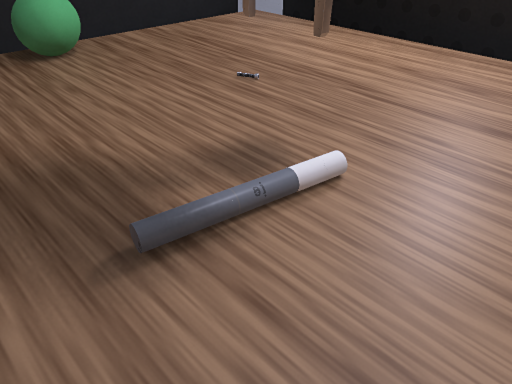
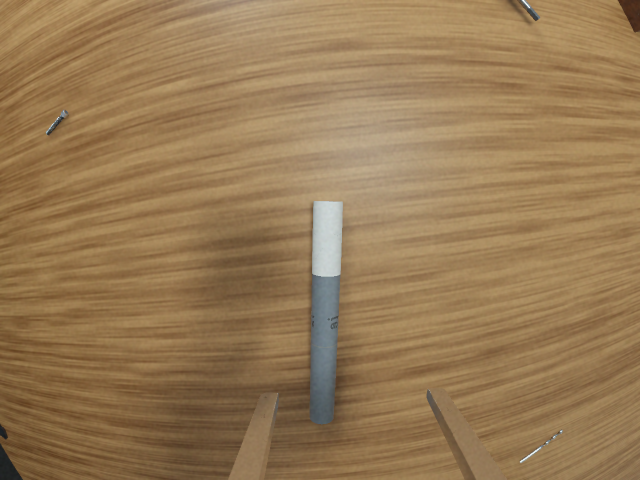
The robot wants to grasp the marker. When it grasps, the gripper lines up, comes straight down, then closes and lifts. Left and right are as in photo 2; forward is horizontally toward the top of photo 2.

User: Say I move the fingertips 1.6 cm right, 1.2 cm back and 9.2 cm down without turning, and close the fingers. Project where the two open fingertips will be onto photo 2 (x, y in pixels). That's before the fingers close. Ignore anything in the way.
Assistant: (325, 324) and (405, 322)

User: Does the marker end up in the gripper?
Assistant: No

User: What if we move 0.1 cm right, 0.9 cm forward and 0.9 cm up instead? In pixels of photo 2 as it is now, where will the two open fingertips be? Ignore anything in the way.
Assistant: (275, 390) and (441, 384)

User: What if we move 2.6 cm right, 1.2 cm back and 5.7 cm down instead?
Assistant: (347, 351) and (440, 347)

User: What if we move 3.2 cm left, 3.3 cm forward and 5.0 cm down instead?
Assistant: (217, 262) and (325, 262)

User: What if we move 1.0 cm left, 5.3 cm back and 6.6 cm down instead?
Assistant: (279, 406) and (364, 406)
